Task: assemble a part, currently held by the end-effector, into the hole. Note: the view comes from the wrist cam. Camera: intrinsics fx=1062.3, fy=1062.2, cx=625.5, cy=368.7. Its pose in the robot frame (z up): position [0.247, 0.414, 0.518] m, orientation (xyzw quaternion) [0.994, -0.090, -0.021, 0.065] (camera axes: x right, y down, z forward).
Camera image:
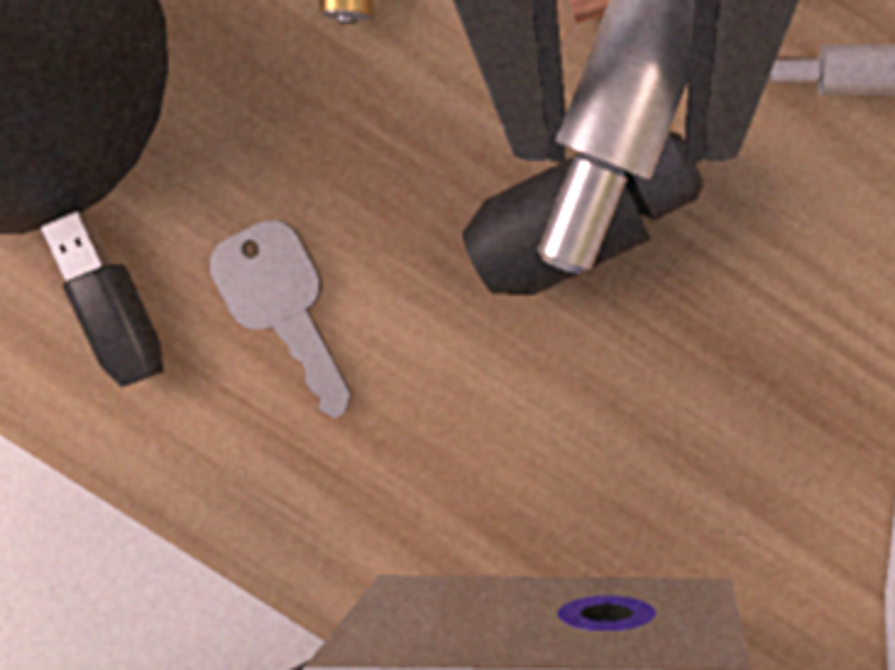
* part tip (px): (561, 266)
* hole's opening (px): (606, 612)
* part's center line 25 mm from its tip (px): (657, 20)
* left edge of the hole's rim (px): (579, 613)
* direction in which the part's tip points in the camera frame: [-0.37, 0.91, 0.16]
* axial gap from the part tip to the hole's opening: 36 mm
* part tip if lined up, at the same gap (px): (605, 265)
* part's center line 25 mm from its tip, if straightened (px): (559, 2)
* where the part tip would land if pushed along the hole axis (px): (564, 619)
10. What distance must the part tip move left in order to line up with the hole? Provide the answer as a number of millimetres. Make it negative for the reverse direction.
-4
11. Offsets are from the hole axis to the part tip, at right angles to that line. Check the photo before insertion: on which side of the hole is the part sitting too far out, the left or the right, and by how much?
The left, 4 mm
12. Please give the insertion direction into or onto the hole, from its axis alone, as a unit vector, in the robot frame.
[-0.18, -0.98, 0.00]
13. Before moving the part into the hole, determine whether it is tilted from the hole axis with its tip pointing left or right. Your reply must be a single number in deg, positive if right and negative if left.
-22
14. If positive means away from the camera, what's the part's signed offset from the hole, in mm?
-2 mm
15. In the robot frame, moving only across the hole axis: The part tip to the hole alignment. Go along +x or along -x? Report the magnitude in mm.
+x, 4 mm
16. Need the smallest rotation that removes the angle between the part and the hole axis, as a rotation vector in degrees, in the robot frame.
[-1, 0, 22]
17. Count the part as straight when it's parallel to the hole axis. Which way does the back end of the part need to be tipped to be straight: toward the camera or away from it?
The back end needs to be tipped away from the camera.
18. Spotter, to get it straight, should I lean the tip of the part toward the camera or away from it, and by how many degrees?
Toward the camera, 3°
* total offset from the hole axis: 5 mm
